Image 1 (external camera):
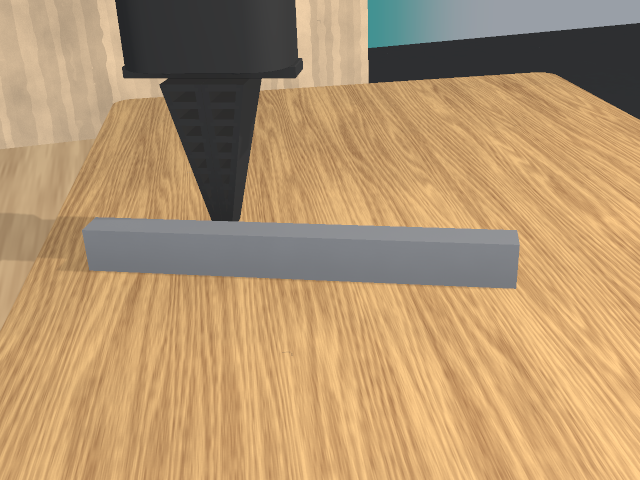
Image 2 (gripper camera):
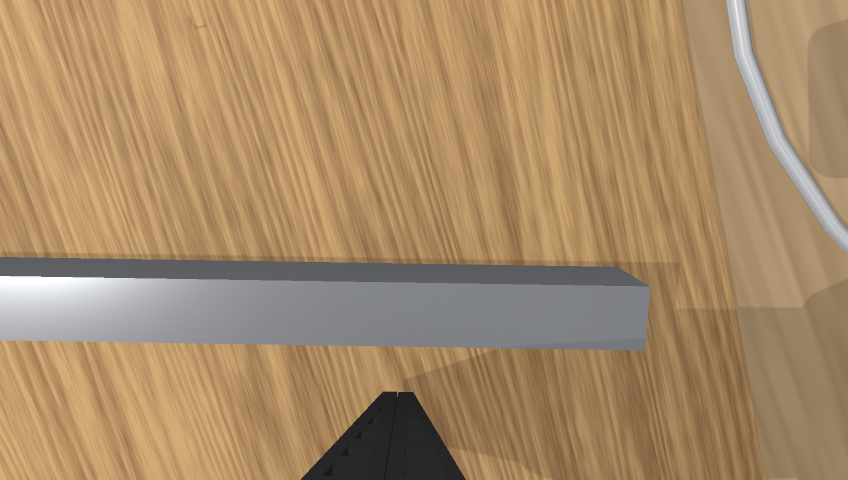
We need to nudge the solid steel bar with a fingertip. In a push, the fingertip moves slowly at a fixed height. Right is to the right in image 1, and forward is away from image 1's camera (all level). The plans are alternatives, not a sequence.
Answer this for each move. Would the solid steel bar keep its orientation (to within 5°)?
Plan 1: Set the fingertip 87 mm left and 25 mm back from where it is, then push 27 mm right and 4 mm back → Yes.
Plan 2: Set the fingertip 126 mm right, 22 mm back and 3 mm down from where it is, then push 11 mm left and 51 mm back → No.
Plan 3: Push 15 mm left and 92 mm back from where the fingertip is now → No.
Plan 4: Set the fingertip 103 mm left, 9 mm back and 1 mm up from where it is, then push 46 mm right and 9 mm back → Yes.
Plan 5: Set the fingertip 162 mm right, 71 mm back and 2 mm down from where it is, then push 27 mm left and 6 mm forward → Yes.
